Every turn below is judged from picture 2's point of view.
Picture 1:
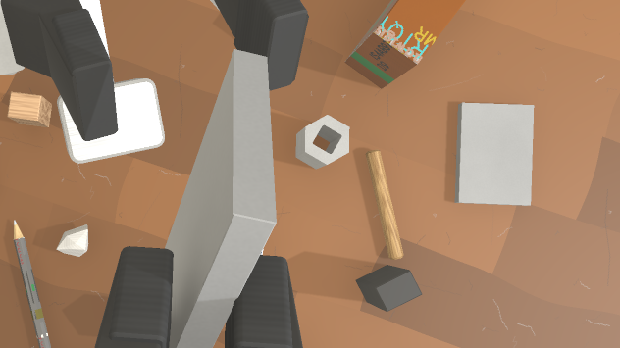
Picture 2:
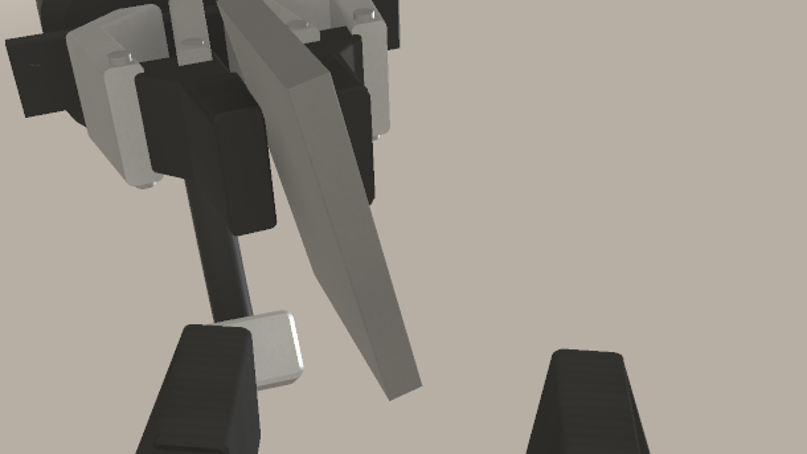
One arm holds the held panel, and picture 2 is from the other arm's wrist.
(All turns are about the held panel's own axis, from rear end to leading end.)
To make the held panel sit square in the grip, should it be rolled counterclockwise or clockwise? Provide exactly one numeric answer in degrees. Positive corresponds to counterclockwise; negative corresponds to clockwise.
-12.0
